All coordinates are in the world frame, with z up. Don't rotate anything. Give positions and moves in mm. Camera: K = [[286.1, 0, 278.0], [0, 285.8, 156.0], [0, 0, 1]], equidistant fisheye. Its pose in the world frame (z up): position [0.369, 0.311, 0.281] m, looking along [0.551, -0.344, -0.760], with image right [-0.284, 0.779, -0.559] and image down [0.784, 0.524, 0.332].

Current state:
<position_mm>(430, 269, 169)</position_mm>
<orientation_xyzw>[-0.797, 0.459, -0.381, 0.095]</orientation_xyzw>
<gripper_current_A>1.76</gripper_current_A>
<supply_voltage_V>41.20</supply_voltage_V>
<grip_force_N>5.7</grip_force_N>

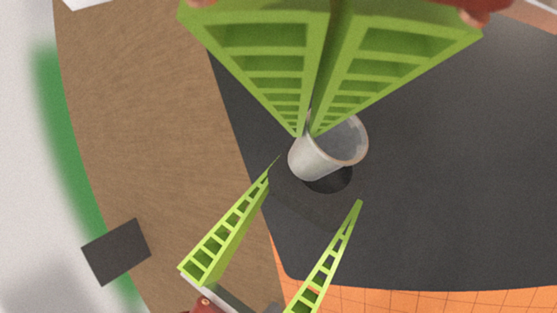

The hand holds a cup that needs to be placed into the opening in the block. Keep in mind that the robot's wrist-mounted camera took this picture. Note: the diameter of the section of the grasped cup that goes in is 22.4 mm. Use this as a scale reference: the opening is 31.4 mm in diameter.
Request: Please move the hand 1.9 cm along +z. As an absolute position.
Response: (430, 269, 188)
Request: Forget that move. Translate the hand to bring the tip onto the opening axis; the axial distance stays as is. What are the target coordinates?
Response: (427, 278, 164)
